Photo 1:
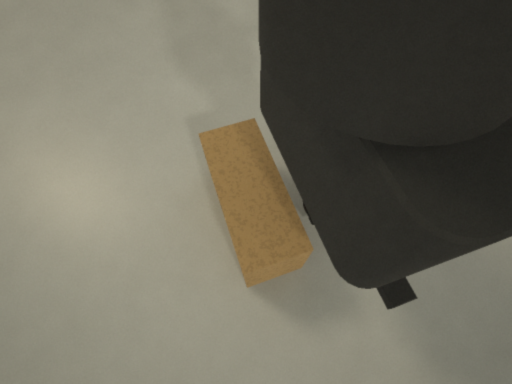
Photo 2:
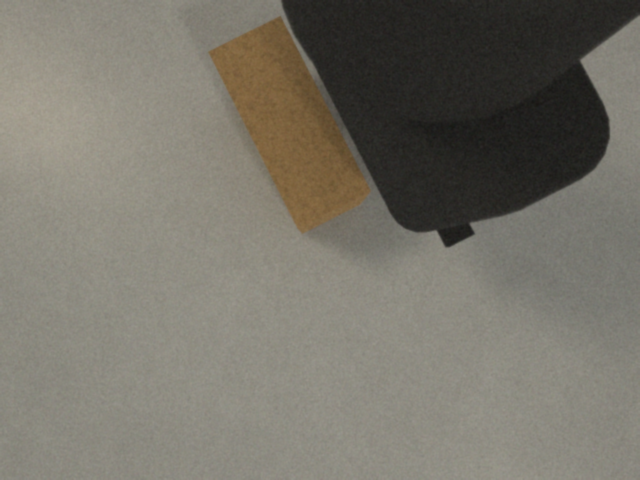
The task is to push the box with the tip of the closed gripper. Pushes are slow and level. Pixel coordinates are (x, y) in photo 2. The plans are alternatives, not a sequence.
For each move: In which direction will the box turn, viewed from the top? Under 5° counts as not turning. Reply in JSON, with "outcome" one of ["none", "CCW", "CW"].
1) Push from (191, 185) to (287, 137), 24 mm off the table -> {"outcome": "none"}
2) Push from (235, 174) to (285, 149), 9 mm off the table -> {"outcome": "none"}
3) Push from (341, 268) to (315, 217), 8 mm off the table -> {"outcome": "none"}
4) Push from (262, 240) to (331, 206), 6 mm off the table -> {"outcome": "CCW"}
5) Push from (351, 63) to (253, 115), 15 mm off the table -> {"outcome": "CCW"}
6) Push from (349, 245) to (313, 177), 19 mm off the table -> {"outcome": "none"}
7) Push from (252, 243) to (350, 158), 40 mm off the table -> {"outcome": "CCW"}
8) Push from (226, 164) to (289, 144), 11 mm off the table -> {"outcome": "none"}
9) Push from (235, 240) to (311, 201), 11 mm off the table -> {"outcome": "CCW"}
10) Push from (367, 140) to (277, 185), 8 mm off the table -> {"outcome": "CW"}
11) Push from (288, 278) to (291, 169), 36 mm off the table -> {"outcome": "CCW"}
